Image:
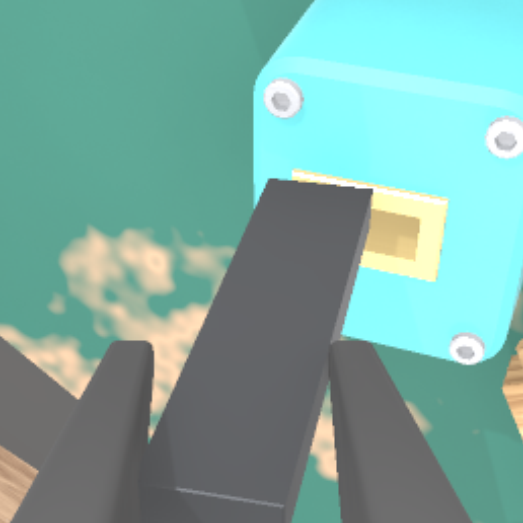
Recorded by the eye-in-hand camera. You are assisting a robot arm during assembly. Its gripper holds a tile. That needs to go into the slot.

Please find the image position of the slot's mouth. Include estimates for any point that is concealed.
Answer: [363, 229]

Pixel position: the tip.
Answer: [319, 202]

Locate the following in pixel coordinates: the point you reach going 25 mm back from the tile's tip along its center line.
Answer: [287, 293]

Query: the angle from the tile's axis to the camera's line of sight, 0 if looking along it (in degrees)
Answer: 29

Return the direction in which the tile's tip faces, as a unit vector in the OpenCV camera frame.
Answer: [0.23, -0.61, 0.76]

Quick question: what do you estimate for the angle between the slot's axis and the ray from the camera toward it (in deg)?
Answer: 37

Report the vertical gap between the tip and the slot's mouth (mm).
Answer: 3.0

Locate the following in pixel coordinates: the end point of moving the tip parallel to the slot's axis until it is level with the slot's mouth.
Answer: [325, 191]

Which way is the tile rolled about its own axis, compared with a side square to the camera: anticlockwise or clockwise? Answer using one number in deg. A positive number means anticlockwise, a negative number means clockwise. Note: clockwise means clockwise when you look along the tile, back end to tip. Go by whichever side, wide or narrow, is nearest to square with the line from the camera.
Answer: 15

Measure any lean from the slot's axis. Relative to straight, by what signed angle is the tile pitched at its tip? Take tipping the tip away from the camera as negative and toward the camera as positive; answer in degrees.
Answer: -8°

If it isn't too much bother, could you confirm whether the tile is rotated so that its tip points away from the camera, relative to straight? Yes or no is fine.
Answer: Yes

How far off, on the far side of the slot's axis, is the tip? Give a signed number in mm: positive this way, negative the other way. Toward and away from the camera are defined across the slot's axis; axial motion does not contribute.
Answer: -2.7

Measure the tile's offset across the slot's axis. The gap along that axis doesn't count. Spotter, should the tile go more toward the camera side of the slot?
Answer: No

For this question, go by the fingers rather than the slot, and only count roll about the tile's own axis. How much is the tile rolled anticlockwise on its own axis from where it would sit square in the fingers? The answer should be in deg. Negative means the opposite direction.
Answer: 0
